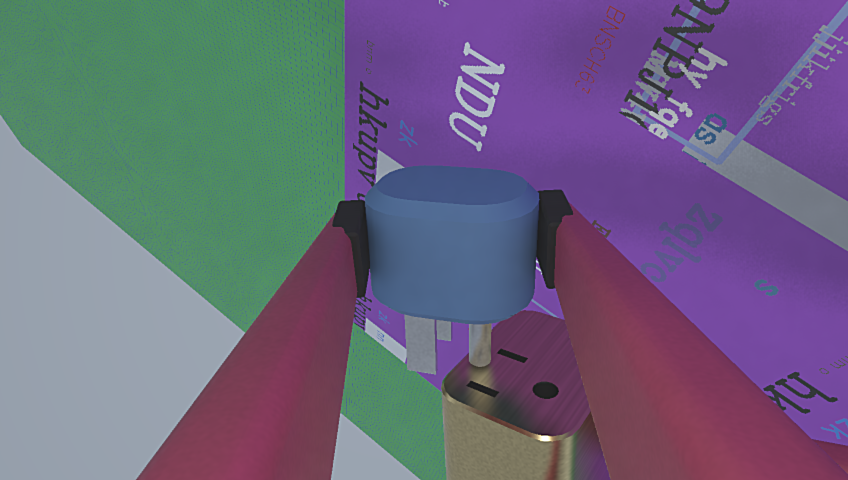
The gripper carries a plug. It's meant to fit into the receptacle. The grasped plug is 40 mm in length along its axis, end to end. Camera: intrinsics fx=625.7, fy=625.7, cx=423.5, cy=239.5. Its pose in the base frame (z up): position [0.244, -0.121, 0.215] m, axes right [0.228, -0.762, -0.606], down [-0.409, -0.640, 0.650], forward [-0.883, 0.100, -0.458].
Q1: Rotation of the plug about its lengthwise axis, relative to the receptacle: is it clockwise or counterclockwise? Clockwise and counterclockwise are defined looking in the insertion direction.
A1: Counterclockwise
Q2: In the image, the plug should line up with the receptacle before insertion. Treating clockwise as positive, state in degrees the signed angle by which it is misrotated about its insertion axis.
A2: -18.7°
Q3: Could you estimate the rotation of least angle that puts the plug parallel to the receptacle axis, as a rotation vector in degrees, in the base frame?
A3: [2, -2, 0]
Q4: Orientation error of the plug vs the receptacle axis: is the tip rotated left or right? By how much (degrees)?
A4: 1.4° left
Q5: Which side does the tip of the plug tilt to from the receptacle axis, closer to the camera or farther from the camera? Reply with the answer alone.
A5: Closer
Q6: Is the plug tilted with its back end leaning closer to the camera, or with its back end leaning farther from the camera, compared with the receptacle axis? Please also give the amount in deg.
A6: 2.3° farther
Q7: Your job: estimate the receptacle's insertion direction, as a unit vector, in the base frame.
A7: [-0.75, -0.57, 0.33]
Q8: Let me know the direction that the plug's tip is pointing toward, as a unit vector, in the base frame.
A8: [-0.74, -0.56, 0.38]
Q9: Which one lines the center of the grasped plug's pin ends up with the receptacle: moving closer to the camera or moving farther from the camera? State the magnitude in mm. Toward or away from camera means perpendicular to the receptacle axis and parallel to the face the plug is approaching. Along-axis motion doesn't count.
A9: 6.9 mm closer
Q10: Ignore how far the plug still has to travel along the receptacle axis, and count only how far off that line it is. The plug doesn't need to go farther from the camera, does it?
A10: No, it doesn't.
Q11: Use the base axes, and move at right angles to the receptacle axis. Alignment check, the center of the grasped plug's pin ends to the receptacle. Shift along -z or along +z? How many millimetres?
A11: 2.8 mm -z
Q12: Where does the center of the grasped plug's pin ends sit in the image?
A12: (453, 357)
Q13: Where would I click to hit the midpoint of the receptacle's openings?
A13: (519, 380)
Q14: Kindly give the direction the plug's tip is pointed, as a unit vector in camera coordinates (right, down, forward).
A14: [0.03, 0.91, 0.42]
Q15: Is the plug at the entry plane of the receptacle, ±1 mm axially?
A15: Yes
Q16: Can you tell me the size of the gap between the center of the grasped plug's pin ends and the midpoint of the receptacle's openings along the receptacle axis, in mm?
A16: 0.4
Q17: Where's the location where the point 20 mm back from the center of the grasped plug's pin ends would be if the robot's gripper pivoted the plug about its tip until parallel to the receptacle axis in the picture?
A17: (449, 279)
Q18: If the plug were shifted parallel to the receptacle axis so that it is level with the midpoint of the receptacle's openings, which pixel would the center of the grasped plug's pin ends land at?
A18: (453, 359)
